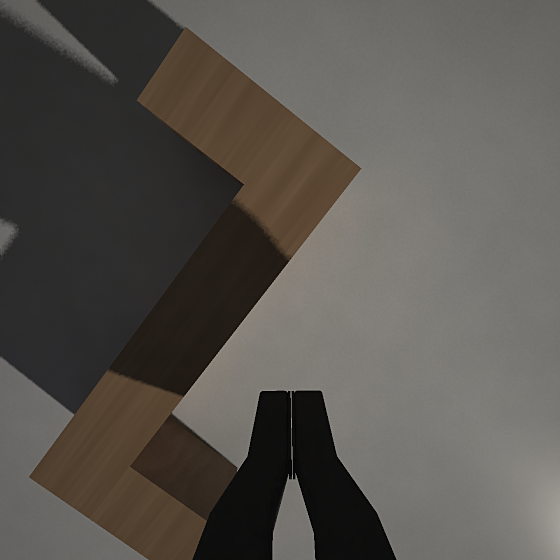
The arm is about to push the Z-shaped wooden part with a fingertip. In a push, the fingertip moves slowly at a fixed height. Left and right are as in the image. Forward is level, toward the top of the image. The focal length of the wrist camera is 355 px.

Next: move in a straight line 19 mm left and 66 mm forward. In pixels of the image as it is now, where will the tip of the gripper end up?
(225, 176)

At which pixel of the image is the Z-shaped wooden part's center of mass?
(197, 320)

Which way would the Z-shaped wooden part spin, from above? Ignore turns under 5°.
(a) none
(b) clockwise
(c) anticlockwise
c

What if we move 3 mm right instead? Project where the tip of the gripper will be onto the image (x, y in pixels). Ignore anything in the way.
(299, 401)

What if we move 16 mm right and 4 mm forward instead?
(343, 389)

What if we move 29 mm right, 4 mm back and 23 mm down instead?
(369, 383)

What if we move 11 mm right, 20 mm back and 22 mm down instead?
(321, 424)

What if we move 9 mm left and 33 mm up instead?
(249, 474)

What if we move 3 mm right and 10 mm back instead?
(300, 431)
